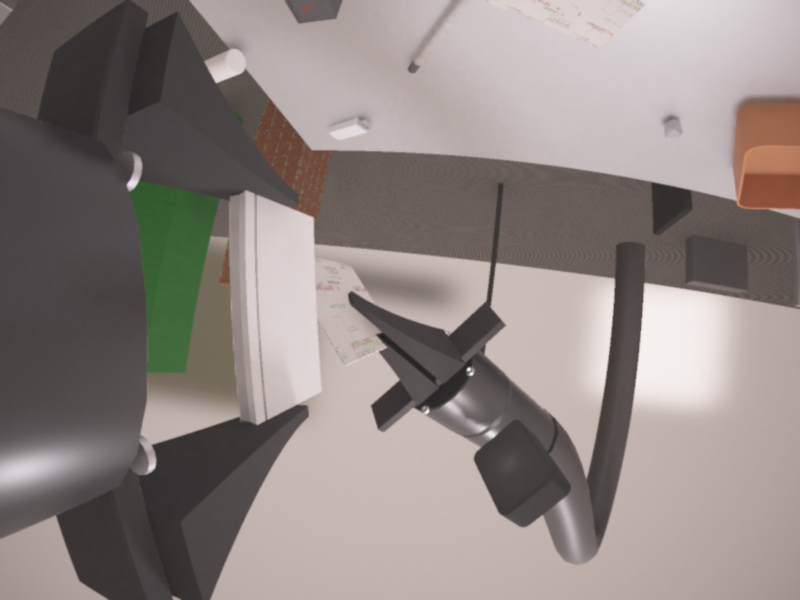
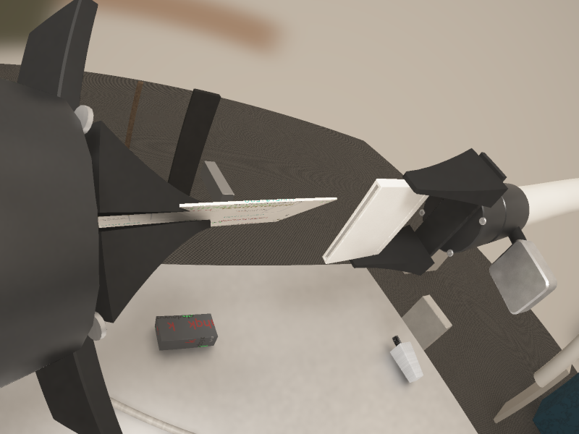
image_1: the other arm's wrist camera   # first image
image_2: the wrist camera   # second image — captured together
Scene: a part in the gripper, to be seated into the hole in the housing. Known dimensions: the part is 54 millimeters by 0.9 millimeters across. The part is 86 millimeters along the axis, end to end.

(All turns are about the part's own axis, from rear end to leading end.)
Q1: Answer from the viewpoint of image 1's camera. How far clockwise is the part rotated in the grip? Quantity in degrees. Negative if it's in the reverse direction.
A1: 9
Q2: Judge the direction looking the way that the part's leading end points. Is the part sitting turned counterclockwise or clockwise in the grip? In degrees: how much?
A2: 9 degrees counterclockwise
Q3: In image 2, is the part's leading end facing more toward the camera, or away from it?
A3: Away
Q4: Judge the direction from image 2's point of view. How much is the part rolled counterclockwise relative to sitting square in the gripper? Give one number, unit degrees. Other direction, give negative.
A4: 9
